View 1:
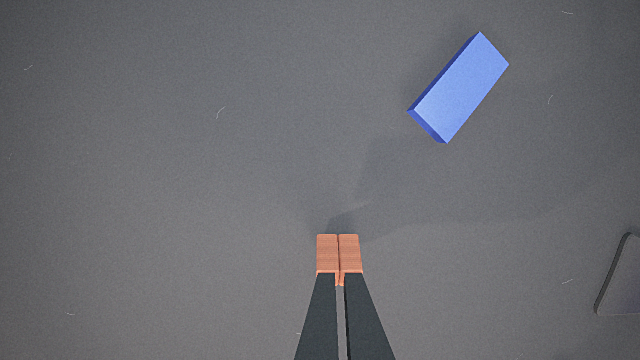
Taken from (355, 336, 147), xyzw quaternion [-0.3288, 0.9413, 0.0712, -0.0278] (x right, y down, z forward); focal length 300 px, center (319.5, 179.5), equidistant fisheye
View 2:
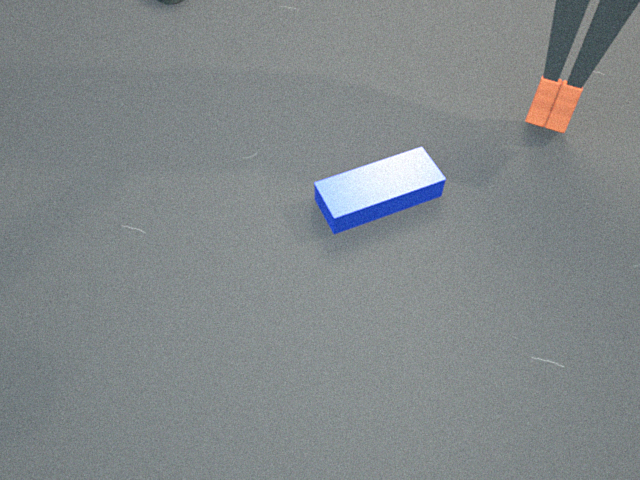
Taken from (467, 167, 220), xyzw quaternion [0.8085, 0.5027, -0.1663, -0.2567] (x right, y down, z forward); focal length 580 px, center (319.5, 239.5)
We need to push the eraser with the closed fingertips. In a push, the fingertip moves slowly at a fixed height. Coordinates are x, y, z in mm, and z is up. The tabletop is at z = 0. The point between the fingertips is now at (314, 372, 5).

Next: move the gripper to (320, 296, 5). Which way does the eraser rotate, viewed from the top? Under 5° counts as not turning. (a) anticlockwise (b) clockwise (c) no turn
c
